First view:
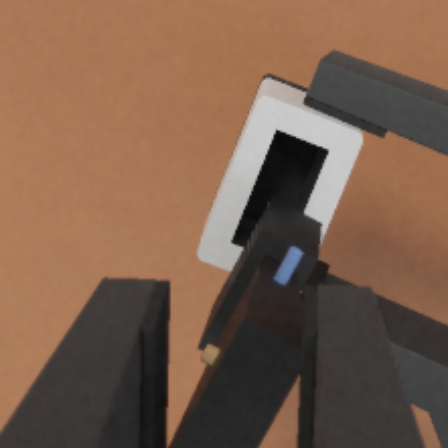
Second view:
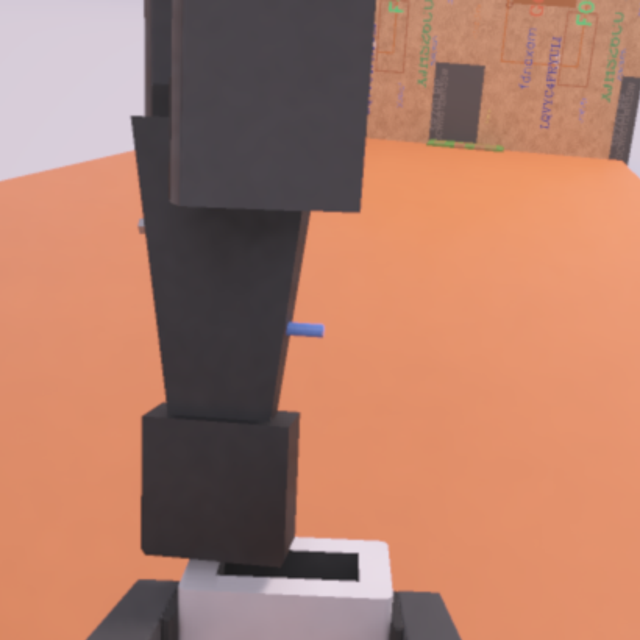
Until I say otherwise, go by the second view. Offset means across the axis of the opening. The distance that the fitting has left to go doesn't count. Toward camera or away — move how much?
1.1 mm away from the camera.
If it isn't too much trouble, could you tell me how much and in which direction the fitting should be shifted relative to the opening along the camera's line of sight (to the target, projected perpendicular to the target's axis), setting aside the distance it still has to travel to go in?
1.1 mm away from the camera
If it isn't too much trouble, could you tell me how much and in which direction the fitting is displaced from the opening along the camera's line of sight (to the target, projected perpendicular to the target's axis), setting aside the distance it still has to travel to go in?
1.1 mm toward the camera
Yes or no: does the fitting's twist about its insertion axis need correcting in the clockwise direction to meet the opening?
No
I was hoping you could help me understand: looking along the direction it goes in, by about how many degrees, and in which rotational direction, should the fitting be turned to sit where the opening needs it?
6° counterclockwise
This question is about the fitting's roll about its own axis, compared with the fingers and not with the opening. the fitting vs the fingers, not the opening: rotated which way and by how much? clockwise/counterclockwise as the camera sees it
clockwise, 26°
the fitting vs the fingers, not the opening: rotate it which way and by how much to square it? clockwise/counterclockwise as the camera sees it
counterclockwise, 26°
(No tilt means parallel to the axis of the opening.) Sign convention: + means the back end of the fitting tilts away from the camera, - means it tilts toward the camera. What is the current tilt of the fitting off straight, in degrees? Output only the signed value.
+3
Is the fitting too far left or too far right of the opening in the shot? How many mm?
Left, 10.2 mm
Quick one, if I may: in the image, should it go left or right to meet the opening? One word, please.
right
